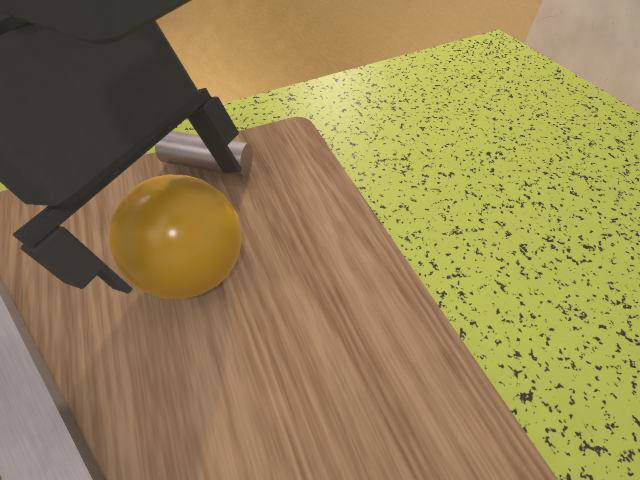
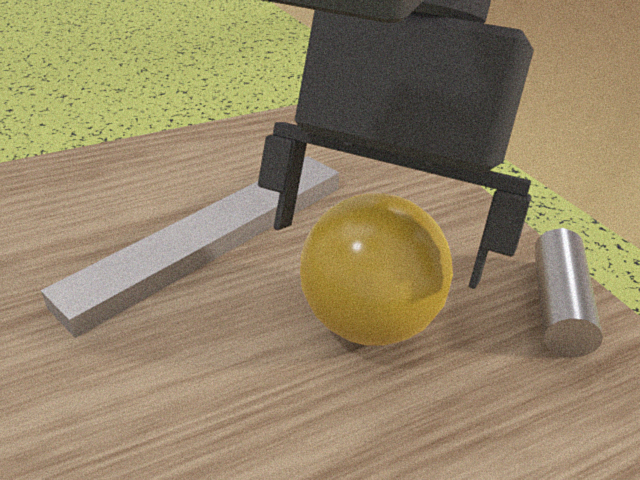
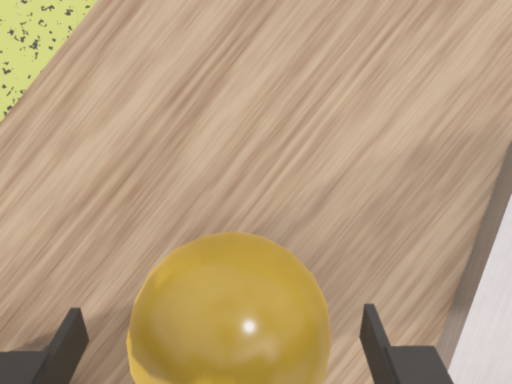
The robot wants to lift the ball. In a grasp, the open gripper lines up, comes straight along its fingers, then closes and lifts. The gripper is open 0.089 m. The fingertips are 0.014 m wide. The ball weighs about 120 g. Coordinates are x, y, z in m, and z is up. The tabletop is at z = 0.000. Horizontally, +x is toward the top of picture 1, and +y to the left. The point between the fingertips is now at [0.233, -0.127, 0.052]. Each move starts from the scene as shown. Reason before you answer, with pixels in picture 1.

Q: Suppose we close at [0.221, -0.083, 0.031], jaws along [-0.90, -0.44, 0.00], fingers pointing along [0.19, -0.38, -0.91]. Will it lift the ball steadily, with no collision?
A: Open fingertips: [103, 210] and [125, 329]
Their height above the table: 0.031 m
Way in: clear.
The fingers overlap it by 0.008 m from their tips.
They only catch its edge, so the first finger pushes it aside.
Answer: No.

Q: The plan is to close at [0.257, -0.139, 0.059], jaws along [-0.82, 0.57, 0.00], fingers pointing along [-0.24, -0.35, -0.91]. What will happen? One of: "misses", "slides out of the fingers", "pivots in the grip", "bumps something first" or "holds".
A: Open fingertips: [148, 234] and [261, 142]
Their height above the table: 0.059 m
Way in: a finger hits the ball at [127, 215].
Answer: bumps something first

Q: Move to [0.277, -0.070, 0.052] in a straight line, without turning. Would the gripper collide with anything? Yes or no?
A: Path of the gripper's tip: [185, 223] to [107, 168]
Height above the table: 0.052 m to 0.052 m
Nothing is in the way.
Answer: No
